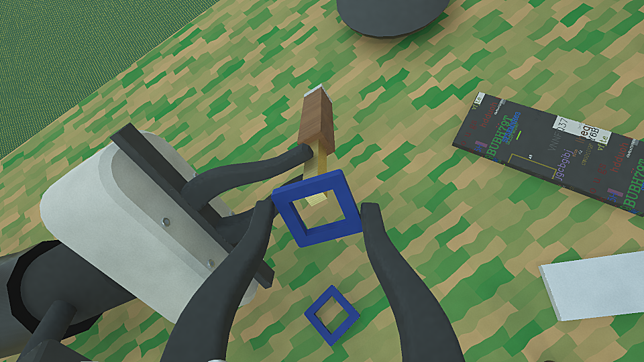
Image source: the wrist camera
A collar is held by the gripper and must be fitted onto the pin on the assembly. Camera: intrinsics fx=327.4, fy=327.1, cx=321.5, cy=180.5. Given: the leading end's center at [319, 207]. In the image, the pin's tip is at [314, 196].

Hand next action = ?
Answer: Roll the collar 11° anticlockwise, as seen from its back end. Then slide it straight on.
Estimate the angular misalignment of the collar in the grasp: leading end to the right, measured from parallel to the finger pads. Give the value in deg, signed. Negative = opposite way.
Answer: 2
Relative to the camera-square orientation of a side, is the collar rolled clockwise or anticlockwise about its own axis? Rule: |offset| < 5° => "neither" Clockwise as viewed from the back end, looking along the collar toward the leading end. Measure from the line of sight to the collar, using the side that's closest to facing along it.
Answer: Anticlockwise
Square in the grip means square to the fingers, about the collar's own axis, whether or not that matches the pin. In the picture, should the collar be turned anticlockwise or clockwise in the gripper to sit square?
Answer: clockwise
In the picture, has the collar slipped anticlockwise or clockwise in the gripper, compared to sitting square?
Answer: anticlockwise
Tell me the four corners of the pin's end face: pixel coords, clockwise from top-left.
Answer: [301, 193], [317, 185], [327, 198], [311, 206]
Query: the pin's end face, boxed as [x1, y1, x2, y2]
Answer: [301, 185, 327, 206]
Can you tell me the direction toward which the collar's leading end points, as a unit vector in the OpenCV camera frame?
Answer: [0.03, -0.54, 0.84]
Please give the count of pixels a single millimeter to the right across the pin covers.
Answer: 2.4
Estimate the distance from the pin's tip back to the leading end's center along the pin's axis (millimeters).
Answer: 3 mm
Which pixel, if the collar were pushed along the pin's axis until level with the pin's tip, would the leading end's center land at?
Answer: [319, 202]
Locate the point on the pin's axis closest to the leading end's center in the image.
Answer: [314, 200]
